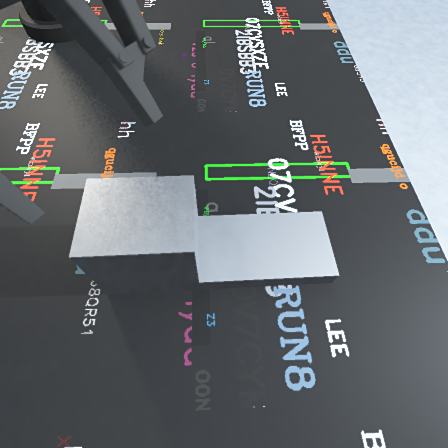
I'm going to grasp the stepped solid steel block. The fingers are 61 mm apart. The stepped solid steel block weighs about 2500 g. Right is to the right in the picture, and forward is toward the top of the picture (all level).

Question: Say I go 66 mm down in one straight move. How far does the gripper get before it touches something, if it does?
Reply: About 46 mm
